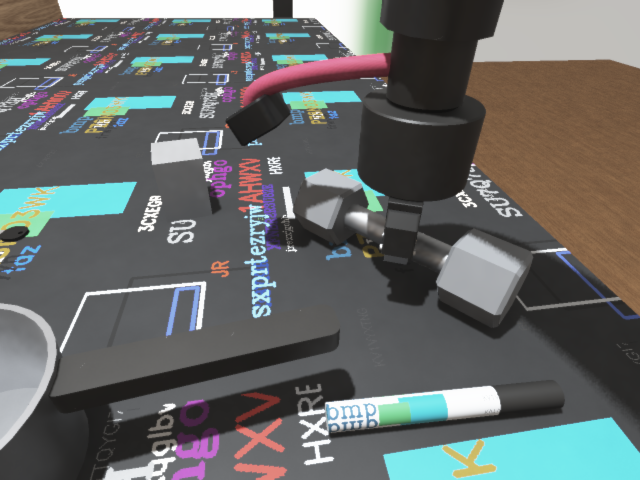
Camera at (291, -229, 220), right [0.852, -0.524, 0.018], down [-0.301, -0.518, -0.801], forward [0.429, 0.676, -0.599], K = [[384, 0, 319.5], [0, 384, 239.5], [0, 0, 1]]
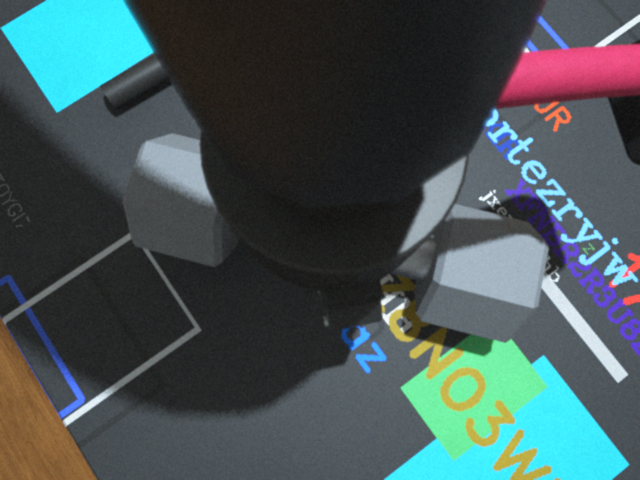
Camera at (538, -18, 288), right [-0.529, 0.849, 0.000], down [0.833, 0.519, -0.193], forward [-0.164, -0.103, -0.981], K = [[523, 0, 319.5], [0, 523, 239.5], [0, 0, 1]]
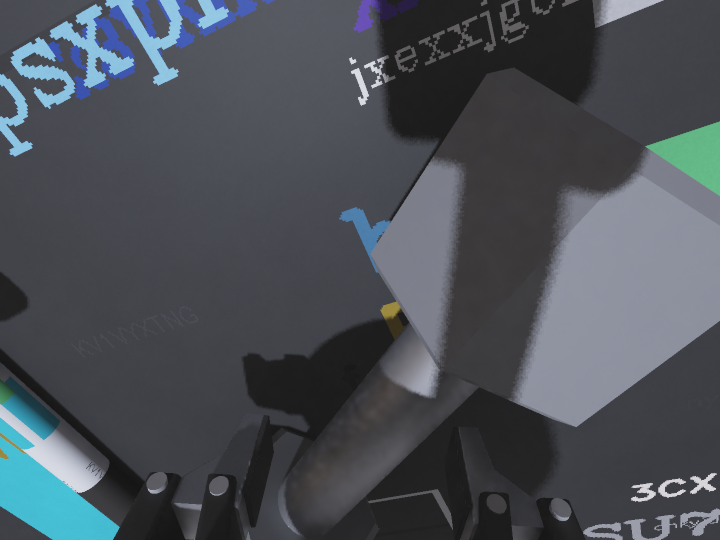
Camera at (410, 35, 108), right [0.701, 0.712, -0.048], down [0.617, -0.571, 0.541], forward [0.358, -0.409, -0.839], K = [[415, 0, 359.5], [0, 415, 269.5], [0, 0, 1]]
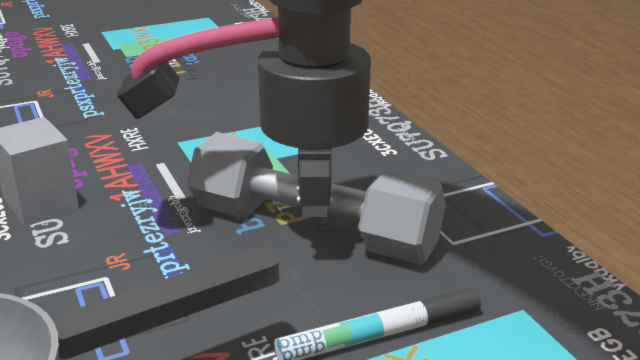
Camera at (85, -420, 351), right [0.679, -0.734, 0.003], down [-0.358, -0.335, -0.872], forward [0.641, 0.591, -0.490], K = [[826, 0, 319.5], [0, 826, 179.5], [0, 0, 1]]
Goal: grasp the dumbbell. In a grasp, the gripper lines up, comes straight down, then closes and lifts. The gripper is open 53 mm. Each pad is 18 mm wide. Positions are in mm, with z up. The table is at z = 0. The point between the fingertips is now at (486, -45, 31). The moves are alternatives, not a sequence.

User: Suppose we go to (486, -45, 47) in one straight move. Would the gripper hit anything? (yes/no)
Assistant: no

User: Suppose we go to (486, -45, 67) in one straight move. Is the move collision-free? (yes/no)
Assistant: yes
